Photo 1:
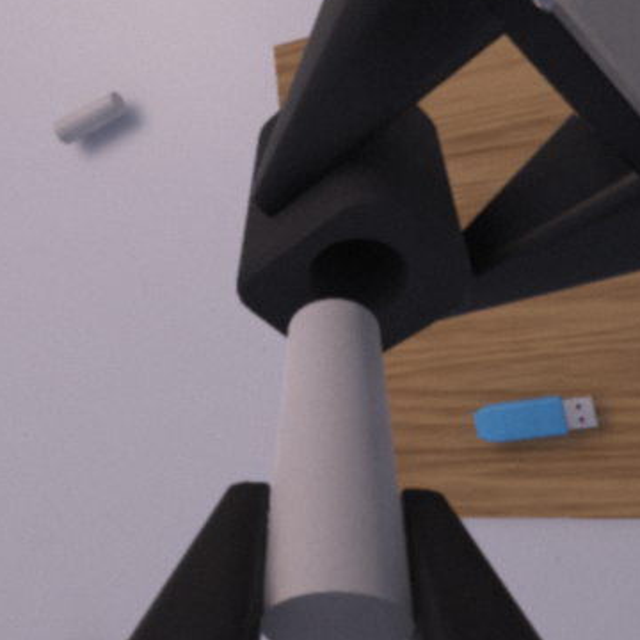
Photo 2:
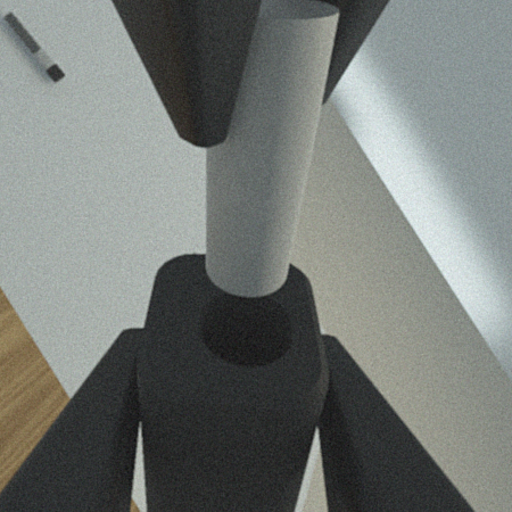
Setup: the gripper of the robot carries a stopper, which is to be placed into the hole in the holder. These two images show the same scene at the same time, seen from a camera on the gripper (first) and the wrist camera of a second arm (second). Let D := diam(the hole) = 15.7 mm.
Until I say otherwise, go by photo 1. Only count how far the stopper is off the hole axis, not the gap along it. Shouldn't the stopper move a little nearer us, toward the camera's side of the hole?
Yes

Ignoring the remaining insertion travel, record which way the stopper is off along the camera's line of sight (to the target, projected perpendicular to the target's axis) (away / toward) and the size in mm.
Away, 4 mm
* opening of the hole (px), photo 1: (358, 277)
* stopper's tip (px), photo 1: (334, 332)
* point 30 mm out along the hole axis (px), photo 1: (366, 443)
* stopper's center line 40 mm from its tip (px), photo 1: (336, 610)
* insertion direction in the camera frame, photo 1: [0.02, -0.61, 0.80]
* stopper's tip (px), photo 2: (246, 267)
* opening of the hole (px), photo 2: (245, 325)
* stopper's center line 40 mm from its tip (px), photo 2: (270, 20)
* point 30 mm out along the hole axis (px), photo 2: (263, 167)
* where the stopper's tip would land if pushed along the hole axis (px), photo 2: (242, 300)
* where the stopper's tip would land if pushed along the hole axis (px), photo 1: (333, 296)
